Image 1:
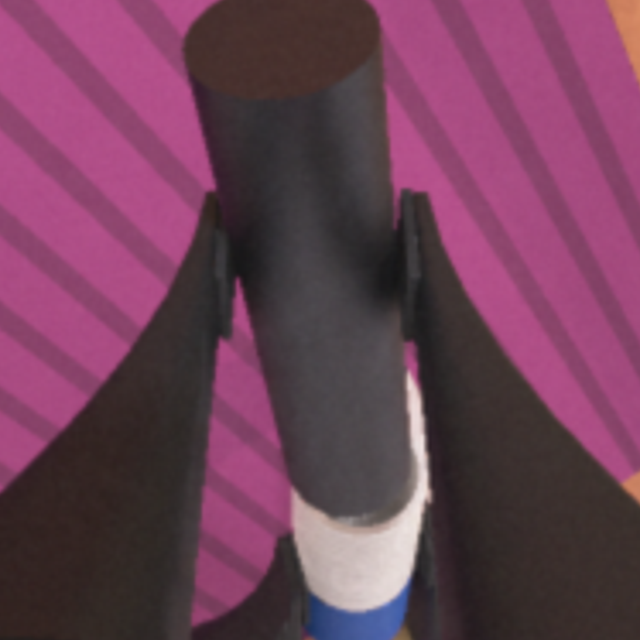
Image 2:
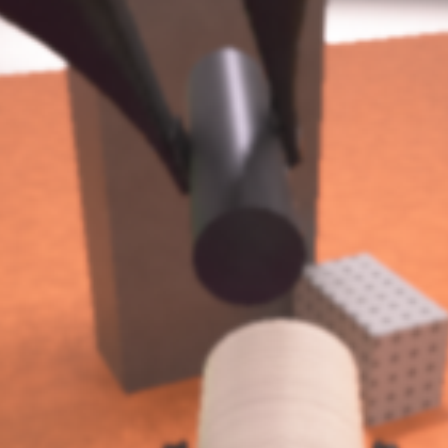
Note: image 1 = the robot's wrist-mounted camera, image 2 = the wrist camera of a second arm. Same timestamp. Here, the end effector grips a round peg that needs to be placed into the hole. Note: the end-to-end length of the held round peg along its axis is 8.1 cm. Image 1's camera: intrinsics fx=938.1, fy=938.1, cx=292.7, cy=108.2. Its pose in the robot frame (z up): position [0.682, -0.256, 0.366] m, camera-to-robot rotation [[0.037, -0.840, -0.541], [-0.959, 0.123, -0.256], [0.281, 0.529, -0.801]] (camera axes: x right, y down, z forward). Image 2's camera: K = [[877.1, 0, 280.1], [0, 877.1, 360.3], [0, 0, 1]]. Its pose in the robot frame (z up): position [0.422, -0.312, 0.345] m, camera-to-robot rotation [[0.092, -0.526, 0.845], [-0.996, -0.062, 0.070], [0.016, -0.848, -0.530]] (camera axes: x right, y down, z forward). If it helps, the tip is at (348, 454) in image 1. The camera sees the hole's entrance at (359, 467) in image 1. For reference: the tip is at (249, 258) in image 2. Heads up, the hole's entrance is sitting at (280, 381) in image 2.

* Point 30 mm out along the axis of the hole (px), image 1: (365, 373)
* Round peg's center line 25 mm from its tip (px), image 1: (333, 361)
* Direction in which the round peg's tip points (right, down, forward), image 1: [0.12, 0.75, 0.65]
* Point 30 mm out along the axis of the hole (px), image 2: (280, 274)
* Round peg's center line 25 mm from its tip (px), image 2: (240, 193)
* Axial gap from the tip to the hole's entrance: 0.0225 m
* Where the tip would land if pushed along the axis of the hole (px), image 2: (245, 339)
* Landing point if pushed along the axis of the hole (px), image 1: (345, 520)
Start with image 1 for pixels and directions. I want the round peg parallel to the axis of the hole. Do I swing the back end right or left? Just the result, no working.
Right
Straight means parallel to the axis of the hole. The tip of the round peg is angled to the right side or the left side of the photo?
It is angled to the right side.
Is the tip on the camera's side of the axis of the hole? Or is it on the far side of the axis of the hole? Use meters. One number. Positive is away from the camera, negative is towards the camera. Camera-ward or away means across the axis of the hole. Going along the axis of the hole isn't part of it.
-0.0097
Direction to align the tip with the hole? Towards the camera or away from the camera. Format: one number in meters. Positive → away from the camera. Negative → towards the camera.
0.0097
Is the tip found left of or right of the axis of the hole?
Left
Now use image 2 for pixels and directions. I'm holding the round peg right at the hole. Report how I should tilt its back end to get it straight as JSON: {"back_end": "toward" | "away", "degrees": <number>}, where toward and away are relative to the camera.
{"back_end": "toward", "degrees": 3}
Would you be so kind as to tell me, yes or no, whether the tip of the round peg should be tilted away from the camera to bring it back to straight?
Yes
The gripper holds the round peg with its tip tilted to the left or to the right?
The tip is tilted to the right.
